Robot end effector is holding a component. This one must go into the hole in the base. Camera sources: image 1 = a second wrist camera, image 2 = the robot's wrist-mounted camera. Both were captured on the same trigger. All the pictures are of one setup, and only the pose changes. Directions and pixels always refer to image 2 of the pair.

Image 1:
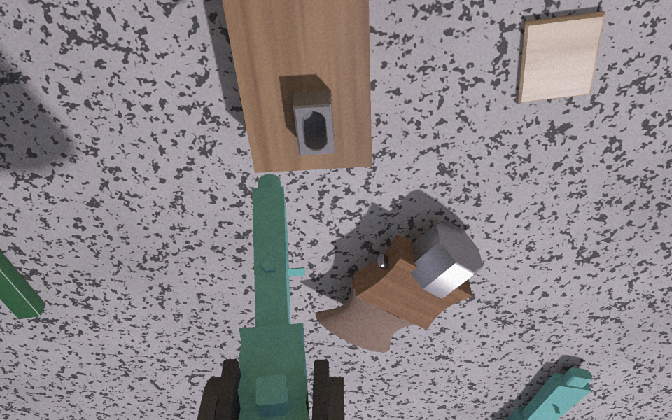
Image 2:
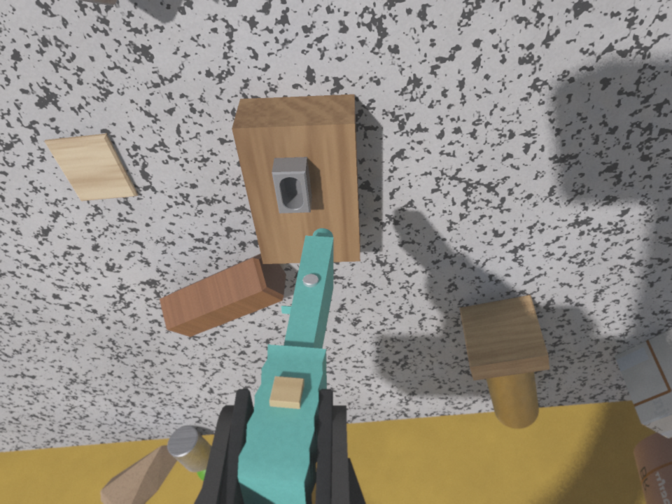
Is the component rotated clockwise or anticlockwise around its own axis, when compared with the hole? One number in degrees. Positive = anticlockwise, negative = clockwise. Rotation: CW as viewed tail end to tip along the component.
-3
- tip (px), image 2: (323, 244)
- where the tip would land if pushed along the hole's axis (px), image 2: (326, 190)
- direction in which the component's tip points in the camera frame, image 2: [0.10, -0.64, 0.76]

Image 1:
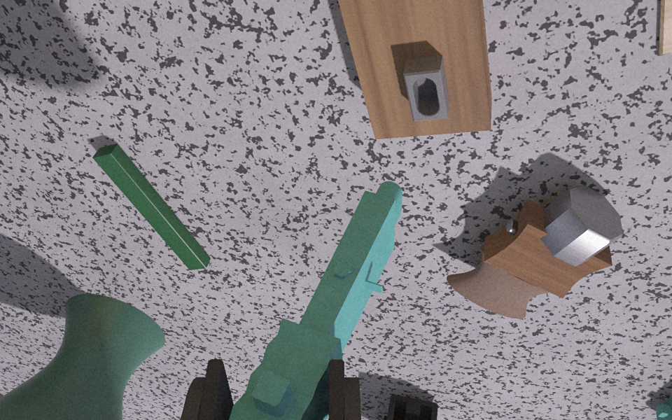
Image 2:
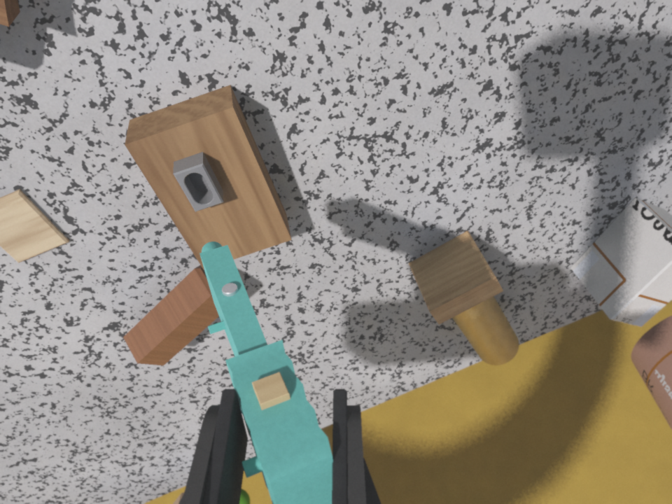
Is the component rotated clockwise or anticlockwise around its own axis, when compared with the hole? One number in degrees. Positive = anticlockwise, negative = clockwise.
-12
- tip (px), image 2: (214, 258)
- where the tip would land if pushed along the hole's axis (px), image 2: (211, 180)
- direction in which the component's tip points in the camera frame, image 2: [-0.39, -0.57, 0.72]

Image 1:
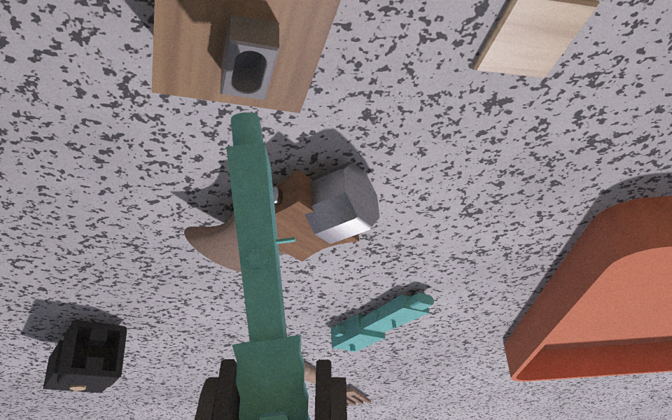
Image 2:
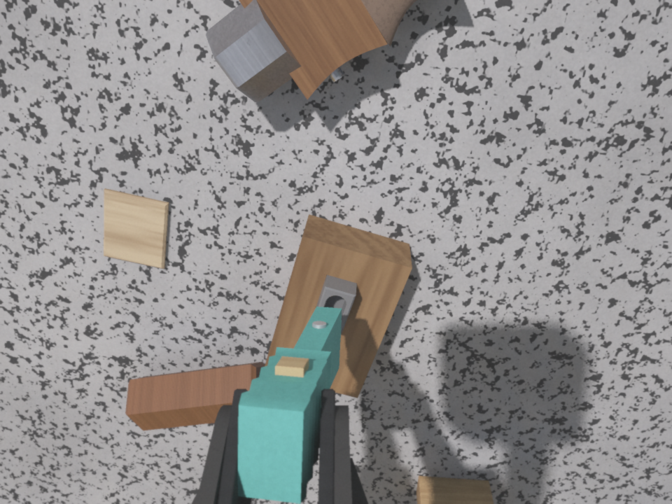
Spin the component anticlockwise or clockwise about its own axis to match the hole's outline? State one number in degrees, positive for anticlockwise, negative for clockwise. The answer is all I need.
-16
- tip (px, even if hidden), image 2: (331, 329)
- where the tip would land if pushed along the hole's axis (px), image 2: (334, 307)
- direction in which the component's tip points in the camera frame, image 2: [0.13, -0.15, 0.98]

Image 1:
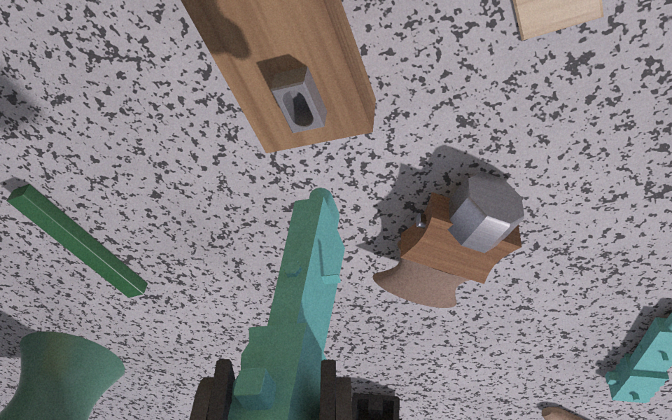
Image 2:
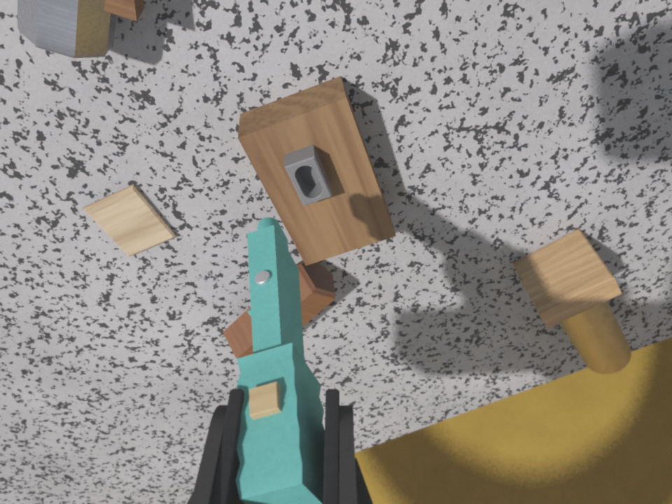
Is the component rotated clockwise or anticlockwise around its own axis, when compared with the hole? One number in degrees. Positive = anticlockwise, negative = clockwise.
-1
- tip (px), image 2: (272, 232)
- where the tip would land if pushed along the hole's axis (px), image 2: (272, 171)
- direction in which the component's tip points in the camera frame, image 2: [-0.13, -0.70, 0.70]

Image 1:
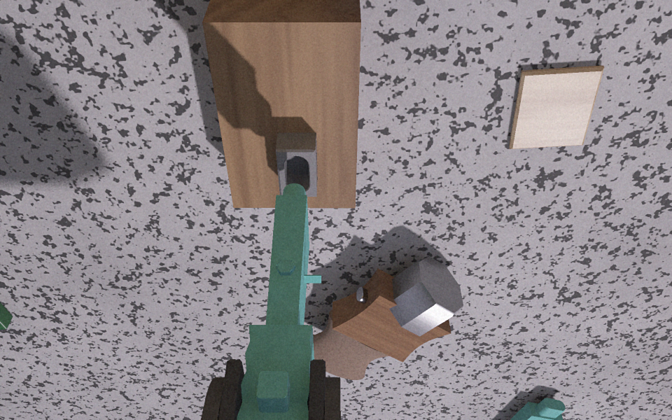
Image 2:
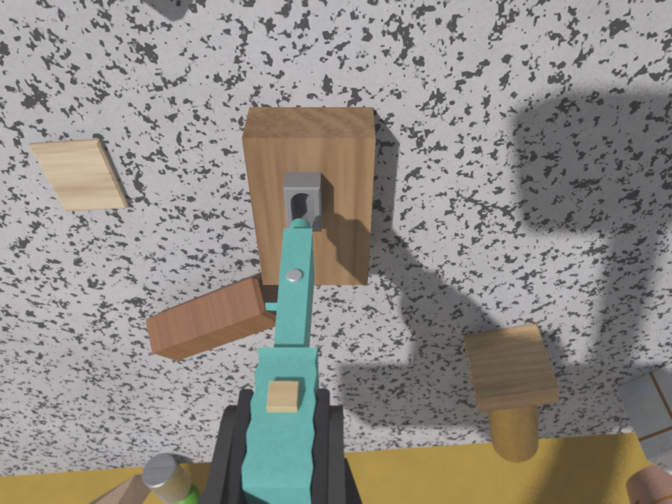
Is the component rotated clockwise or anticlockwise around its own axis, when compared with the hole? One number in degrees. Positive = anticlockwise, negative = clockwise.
0
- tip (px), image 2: (301, 234)
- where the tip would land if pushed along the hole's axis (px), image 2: (303, 211)
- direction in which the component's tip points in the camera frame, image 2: [0.00, -0.69, 0.72]

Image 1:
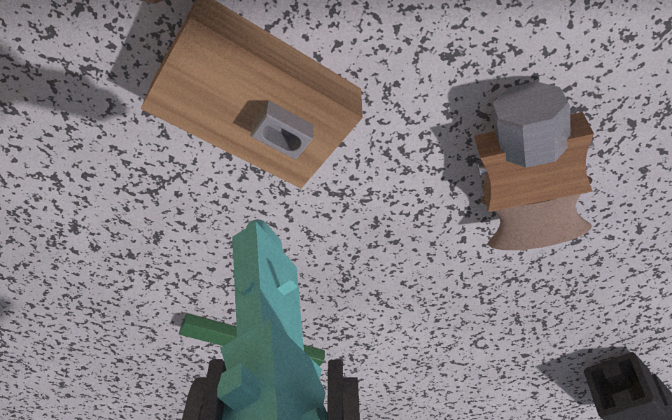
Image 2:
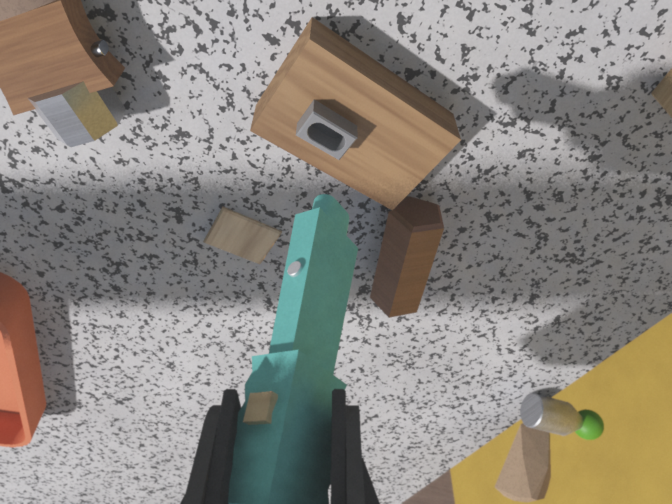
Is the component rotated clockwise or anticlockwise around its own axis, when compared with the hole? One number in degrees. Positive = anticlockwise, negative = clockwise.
-24
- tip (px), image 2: (332, 208)
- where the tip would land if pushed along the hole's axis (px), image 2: (333, 129)
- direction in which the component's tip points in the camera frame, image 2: [0.14, -0.82, 0.55]
